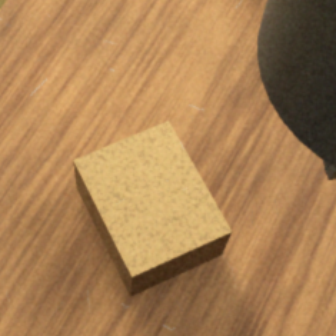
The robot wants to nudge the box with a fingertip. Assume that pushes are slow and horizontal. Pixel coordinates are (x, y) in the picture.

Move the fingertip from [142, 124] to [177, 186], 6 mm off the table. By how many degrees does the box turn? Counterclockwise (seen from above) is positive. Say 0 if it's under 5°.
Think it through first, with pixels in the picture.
In the picture, it goes mostly down.
The center of mass is at [149, 208]. Projected to the push's height, it's at [148, 216].
The push's line passes right of the center of mass.
Pushing down, right of the center of mass, turns it clockwise.
Answer: -26
